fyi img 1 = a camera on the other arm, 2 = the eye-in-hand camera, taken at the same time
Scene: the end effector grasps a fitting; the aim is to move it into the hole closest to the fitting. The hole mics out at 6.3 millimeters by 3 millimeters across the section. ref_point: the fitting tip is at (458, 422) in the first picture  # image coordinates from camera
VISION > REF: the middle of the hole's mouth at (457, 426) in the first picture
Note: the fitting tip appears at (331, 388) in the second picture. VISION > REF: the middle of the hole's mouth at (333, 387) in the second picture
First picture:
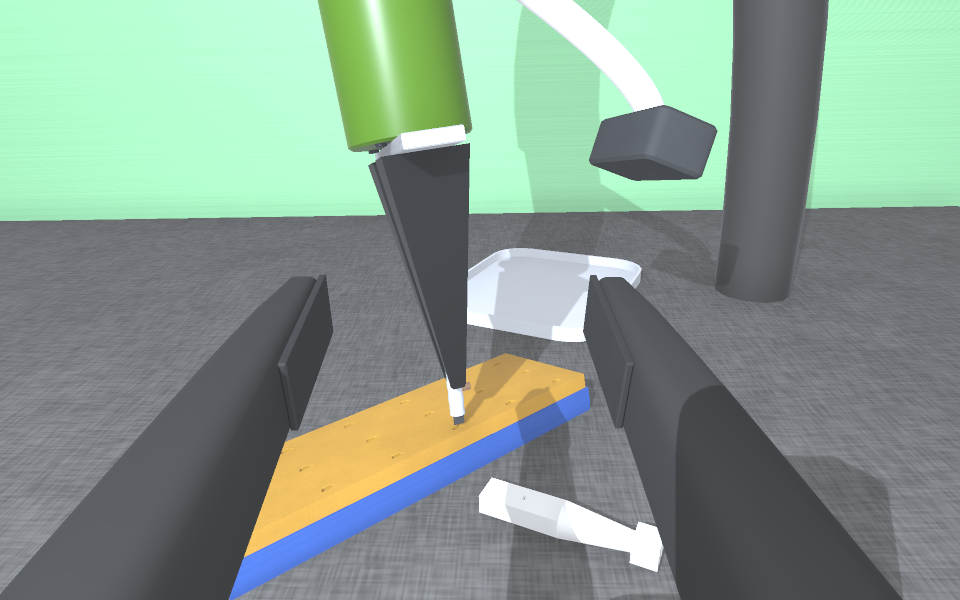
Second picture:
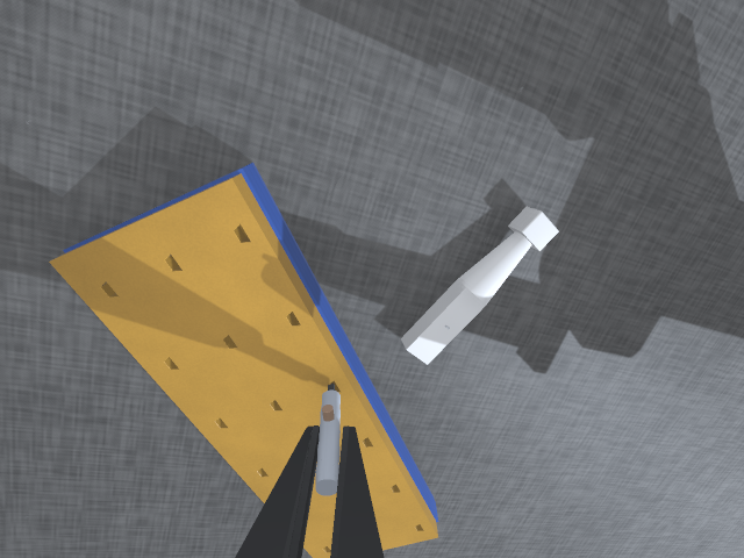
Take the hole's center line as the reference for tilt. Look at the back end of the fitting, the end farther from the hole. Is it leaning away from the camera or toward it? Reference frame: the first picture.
Toward it

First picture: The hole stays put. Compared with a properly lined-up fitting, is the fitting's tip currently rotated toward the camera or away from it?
The tip is rotated 3° away from the camera.

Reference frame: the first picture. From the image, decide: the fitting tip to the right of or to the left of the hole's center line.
Right

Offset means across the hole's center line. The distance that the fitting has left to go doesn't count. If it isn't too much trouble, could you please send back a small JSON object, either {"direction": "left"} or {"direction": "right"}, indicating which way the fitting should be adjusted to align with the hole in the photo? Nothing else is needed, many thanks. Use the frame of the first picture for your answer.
{"direction": "left"}

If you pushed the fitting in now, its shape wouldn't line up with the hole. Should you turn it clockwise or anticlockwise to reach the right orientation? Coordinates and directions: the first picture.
Turn it anticlockwise.

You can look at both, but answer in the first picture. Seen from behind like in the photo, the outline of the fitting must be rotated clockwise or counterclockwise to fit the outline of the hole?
counterclockwise
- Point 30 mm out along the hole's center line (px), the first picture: (447, 370)
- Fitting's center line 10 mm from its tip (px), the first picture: (456, 404)
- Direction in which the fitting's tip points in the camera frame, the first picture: [0.09, 0.96, 0.28]
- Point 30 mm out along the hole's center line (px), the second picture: (325, 454)
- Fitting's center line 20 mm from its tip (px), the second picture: (329, 428)
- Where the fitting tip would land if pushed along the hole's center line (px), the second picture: (332, 385)
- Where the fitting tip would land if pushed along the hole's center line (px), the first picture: (459, 425)
